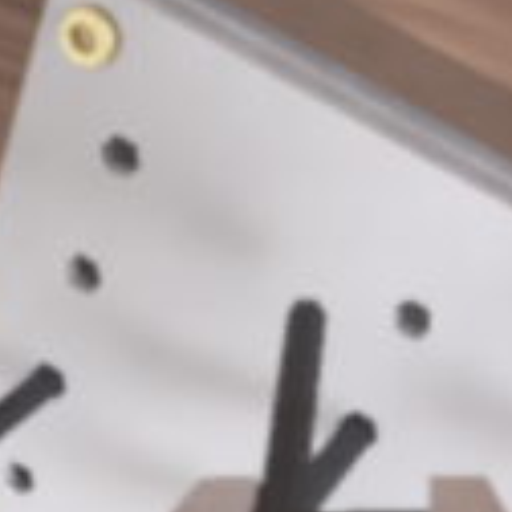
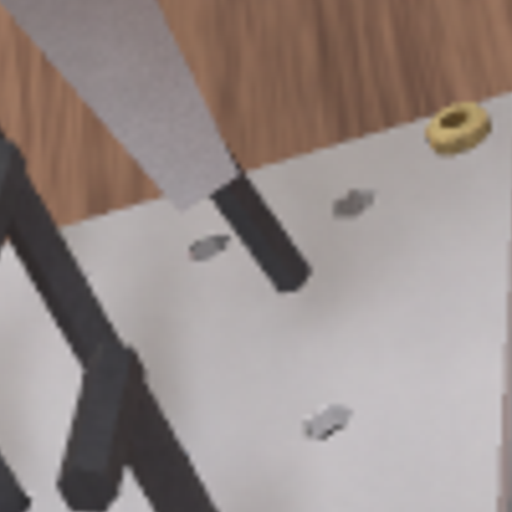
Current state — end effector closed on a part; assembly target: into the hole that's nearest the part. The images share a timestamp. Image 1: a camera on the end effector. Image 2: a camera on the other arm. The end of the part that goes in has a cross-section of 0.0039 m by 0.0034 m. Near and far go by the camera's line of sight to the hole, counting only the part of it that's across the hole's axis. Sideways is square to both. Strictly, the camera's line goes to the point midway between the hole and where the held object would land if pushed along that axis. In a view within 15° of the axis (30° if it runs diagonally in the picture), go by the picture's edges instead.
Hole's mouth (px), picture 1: x=411, y=319
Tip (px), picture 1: x=307, y=312
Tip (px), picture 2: x=292, y=276
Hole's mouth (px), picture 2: x=325, y=421
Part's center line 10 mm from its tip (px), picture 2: x=239, y=202
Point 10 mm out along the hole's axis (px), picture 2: x=277, y=323
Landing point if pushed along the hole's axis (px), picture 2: x=335, y=364
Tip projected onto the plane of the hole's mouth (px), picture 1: x=341, y=279

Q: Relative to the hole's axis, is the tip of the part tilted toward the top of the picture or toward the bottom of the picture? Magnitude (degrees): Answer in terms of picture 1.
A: 8.6° up

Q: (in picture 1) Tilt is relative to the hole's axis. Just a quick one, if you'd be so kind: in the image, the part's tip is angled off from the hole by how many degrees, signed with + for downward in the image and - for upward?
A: -8.6°

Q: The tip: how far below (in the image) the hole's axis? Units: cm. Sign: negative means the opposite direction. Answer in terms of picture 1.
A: -0.4

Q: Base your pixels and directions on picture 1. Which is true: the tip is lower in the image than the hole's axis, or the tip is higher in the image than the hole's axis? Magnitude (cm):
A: 0.4 cm higher

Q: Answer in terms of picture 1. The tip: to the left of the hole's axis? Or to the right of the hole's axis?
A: Left

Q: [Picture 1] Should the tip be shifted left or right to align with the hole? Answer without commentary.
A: Right

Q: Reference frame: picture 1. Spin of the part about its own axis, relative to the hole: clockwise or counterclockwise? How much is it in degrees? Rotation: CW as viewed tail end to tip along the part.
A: 23.6° counterclockwise

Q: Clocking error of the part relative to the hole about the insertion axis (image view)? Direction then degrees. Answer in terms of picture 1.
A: CCW 23.6 deg
